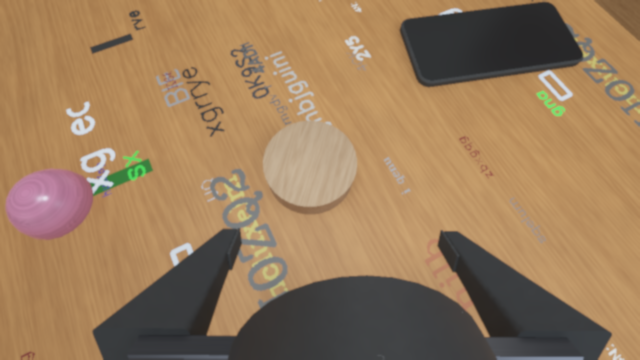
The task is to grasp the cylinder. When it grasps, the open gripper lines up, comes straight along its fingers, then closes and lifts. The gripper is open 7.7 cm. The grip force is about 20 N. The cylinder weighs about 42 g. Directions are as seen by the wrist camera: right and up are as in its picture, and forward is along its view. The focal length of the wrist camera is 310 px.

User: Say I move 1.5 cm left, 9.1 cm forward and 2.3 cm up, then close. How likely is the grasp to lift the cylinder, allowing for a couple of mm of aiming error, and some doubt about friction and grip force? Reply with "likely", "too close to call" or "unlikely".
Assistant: too close to call

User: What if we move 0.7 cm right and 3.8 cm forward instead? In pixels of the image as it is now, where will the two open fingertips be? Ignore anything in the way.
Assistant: (273, 222) and (424, 224)

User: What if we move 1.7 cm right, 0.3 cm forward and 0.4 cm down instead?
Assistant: (285, 244) and (477, 246)
